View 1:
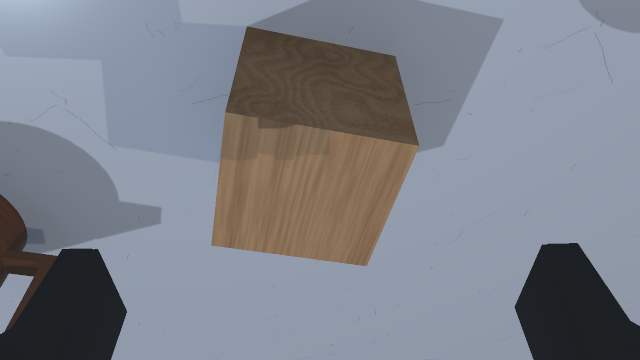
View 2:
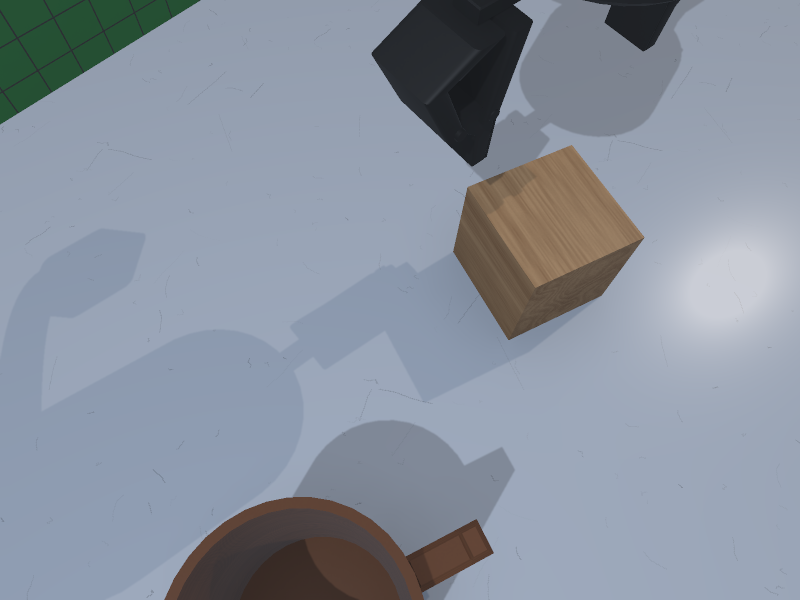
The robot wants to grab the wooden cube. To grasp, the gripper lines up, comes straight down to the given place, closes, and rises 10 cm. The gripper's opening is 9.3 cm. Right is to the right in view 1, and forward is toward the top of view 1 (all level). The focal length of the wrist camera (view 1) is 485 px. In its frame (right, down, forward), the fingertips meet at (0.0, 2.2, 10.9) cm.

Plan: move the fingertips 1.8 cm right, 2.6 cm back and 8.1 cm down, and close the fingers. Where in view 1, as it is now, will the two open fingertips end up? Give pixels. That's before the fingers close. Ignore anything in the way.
(243, 151) and (484, 149)

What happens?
A finger hits the wooden cube on the way in.

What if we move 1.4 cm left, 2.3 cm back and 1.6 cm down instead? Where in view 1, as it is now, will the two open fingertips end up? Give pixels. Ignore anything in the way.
(104, 287) and (435, 283)
